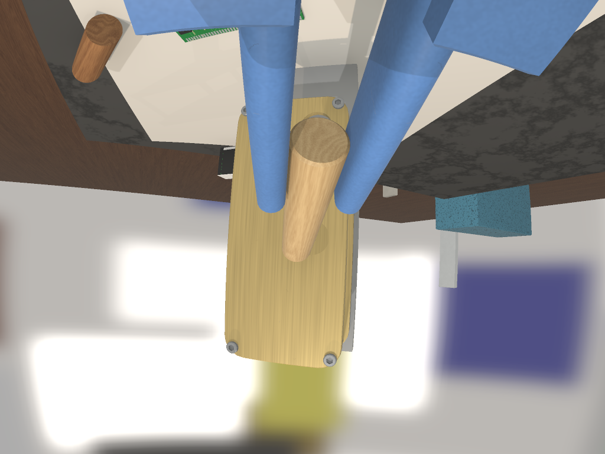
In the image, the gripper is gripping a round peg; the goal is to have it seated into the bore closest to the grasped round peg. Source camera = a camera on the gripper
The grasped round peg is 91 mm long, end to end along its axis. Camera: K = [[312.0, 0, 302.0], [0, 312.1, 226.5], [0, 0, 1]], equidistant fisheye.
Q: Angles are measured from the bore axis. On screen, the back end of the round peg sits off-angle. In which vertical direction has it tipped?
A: Up
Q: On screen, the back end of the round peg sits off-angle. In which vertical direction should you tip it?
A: Down
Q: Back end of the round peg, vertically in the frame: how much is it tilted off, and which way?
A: 14°, up
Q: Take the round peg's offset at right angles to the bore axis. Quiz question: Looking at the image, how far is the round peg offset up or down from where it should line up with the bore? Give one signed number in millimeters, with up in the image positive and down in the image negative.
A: -5.6 mm
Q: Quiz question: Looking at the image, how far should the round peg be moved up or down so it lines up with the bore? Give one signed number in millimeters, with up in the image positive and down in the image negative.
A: +5.6 mm
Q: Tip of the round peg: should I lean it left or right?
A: Right.
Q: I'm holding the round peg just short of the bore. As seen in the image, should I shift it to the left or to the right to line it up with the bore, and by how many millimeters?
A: To the right, 6.8 mm
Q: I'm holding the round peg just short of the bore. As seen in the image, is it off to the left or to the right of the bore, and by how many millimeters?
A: To the left, 6.8 mm
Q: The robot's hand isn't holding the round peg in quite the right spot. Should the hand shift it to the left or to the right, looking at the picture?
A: It should shift it to the right.
